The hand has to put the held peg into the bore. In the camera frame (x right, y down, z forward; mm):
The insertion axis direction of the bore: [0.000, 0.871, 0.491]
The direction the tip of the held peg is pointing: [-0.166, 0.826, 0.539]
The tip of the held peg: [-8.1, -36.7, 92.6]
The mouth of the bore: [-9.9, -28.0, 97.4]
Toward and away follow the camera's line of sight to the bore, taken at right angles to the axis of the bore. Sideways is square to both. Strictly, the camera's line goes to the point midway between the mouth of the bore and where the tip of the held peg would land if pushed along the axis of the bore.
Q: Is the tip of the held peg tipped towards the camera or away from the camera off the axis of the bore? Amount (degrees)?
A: 4.6 degrees away
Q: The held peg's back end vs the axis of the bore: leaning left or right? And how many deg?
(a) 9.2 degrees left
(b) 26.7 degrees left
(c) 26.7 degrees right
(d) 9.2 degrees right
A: d
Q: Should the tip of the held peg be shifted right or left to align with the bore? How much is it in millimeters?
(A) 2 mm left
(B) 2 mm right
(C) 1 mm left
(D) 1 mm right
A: A
